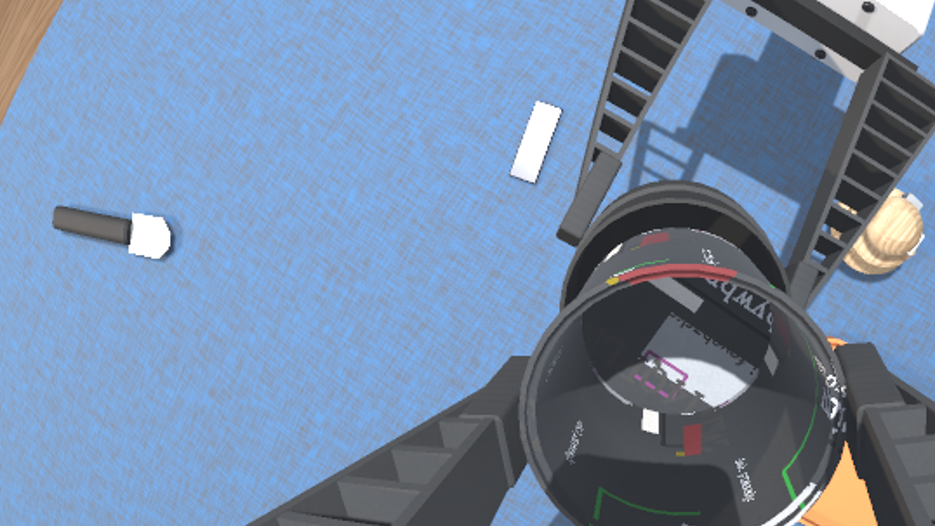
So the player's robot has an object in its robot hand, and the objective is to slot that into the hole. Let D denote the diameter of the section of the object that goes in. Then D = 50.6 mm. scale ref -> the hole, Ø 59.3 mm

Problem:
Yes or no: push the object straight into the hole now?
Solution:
Yes. It's lined up and straight, so slide it straight in.
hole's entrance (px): [676, 315]
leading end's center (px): [677, 325]
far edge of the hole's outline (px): [682, 418]
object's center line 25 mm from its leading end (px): [679, 356]
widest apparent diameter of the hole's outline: 224 px
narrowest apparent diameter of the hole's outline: 214 px
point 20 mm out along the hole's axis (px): [677, 337]
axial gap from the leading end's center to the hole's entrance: 4.6 mm
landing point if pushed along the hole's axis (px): [676, 320]
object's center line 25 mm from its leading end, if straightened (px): [678, 356]
